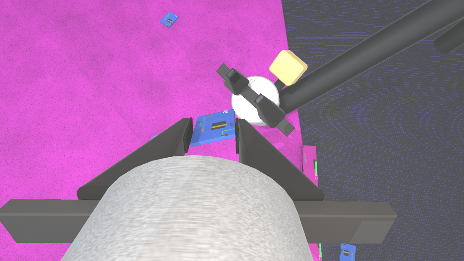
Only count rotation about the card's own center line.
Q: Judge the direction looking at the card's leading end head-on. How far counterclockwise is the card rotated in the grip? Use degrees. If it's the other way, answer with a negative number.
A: -15

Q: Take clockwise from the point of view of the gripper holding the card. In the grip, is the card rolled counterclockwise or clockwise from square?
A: Counterclockwise

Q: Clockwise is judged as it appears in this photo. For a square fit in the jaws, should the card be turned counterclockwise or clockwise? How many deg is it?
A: Clockwise, 15°

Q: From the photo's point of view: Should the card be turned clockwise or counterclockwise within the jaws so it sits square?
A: Clockwise
